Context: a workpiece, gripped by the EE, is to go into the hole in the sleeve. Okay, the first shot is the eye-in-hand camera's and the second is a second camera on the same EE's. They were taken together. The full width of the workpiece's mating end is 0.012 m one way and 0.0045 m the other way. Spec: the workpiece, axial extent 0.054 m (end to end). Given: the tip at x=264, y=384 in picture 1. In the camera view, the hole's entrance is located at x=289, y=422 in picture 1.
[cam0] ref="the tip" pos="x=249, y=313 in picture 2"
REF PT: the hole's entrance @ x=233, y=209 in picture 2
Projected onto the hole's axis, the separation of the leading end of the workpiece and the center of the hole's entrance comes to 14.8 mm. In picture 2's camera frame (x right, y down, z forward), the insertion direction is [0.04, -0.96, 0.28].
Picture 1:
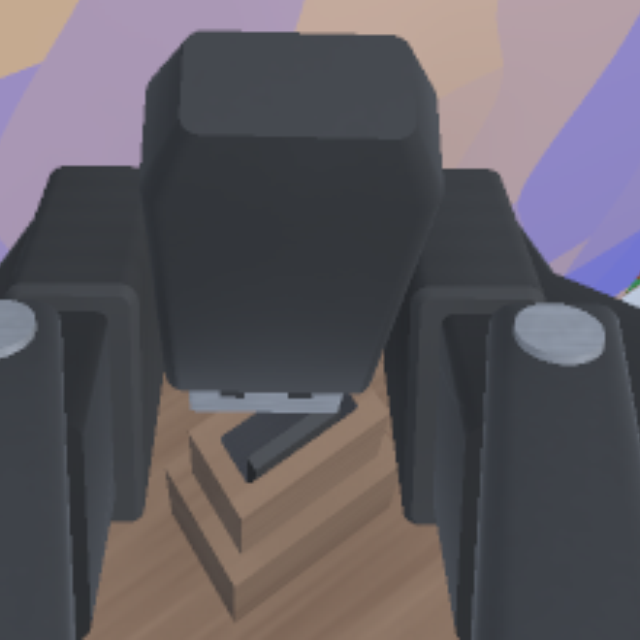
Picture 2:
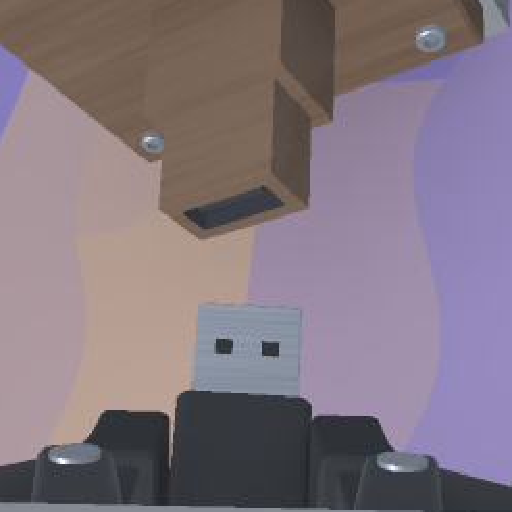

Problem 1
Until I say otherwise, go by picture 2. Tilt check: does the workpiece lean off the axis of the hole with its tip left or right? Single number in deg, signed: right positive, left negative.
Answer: 1
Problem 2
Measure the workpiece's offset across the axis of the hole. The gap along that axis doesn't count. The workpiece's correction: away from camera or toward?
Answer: Away from the camera.
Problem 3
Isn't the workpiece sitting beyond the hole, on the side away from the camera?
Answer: No
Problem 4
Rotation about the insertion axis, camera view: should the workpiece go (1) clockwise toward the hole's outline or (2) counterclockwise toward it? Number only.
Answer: 2
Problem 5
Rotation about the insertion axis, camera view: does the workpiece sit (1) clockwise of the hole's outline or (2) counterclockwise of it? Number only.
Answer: 1
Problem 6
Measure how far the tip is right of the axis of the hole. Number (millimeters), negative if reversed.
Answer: 2.6
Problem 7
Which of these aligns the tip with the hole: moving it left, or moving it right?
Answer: Left
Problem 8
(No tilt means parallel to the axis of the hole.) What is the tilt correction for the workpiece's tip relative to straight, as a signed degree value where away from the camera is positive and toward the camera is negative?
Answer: -5°
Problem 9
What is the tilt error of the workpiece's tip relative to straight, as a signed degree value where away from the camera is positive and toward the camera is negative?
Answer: +5°
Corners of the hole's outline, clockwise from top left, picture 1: x=218, y=438, x=328, y=363, x=359, y=407, x=248, y=485
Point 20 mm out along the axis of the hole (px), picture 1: x=298, y=341
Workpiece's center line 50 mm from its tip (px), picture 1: x=294, y=118
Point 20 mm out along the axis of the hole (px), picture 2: x=225, y=359
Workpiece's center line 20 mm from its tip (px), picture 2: x=240, y=472
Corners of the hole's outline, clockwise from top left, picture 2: x=181, y=212, x=265, y=185, x=286, y=205, x=204, y=230
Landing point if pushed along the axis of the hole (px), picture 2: x=254, y=203
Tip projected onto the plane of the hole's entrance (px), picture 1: x=261, y=439
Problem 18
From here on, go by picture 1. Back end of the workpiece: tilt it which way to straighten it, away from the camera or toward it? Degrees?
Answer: Away from the camera, 5°
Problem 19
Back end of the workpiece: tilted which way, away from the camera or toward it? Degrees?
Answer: Toward the camera, 5°
